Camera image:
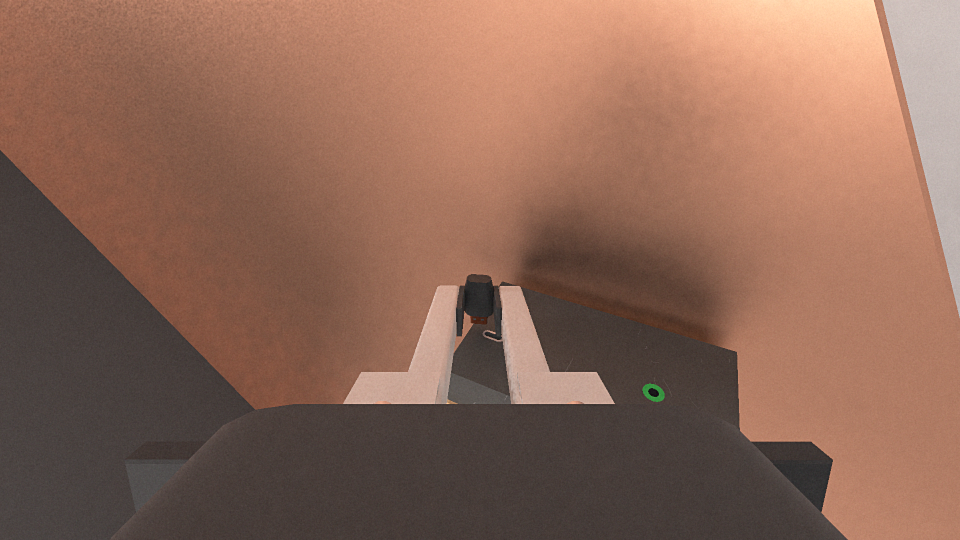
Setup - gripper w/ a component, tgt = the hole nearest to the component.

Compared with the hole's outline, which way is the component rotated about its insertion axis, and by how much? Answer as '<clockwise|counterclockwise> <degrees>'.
counterclockwise 19
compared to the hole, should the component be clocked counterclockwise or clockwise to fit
clockwise
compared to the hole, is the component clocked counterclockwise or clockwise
counterclockwise
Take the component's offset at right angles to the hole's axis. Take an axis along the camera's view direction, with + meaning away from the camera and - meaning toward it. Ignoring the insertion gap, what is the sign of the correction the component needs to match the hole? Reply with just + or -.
-
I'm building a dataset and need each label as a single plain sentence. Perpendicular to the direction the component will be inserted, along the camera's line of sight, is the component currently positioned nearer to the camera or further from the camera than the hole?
It is positioned further from the camera.
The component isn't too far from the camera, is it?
Yes, it is.
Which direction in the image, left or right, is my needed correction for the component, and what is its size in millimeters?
Right, 7 mm
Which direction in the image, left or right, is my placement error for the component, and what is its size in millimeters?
Left, 7 mm
